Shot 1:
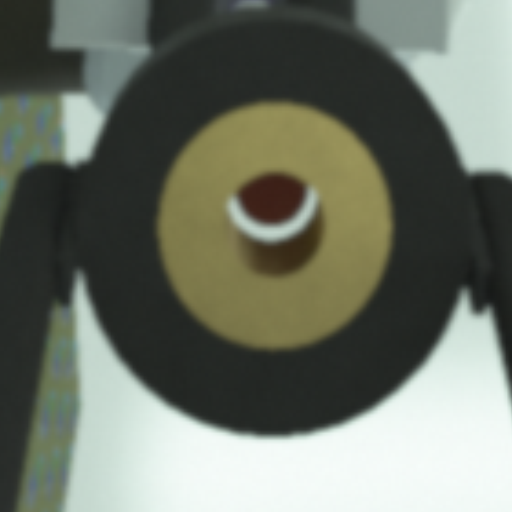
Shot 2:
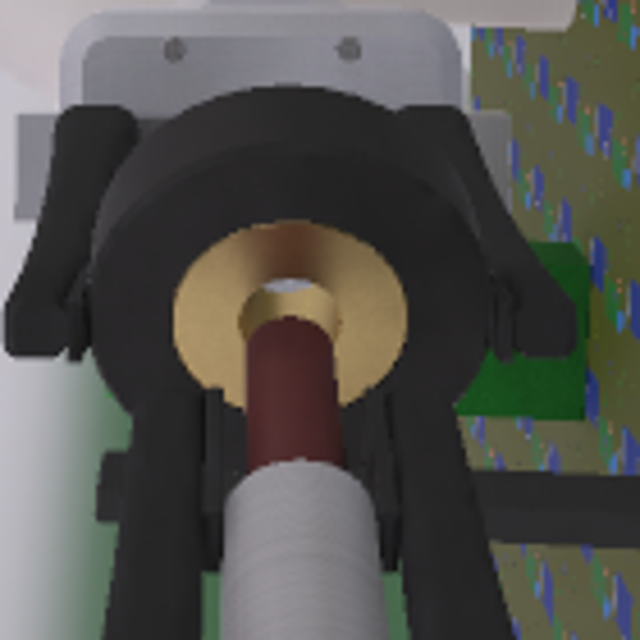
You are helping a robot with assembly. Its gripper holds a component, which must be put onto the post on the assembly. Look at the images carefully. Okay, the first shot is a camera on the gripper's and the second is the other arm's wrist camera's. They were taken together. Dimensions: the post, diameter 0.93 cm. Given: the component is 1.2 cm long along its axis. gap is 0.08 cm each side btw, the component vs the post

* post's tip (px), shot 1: [271, 187]
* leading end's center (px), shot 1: [271, 190]
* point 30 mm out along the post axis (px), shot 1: [283, 285]
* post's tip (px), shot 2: [289, 352]
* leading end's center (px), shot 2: [290, 322]
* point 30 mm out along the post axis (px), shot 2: [279, 180]
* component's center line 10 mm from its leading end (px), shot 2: [286, 261]
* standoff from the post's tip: 3.6 mm
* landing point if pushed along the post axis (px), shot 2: [291, 347]
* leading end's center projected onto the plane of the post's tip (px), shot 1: [270, 181]
